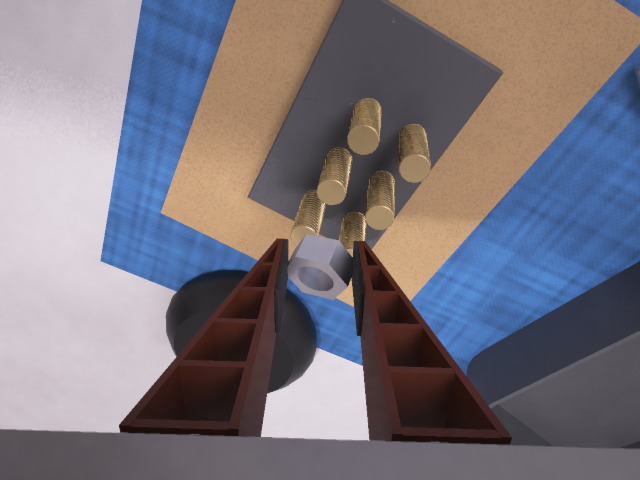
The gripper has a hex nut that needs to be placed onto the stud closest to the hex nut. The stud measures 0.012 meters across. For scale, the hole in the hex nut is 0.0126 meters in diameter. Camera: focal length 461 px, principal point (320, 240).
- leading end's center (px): (325, 255)
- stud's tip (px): (331, 192)
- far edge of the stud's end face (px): (328, 205)
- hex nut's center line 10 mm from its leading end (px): (315, 278)
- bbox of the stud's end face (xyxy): [316, 179, 345, 205]
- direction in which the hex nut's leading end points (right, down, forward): [0.33, -0.73, 0.60]
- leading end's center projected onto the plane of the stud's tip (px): (336, 204)

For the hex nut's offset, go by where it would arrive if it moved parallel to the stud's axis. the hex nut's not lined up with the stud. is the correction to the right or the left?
to the left

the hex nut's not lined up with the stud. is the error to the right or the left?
to the right

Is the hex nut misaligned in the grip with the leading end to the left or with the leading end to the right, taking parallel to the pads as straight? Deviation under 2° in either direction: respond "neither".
right

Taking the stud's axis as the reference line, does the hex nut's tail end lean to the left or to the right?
left

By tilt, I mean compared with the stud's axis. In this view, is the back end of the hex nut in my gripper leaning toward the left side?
Yes

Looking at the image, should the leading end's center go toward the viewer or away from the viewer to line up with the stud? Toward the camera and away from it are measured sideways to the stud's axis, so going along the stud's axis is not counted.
toward

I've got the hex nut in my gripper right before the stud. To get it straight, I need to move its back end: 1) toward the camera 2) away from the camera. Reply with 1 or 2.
1

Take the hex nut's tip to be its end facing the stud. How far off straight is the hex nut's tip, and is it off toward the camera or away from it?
17°, toward the camera
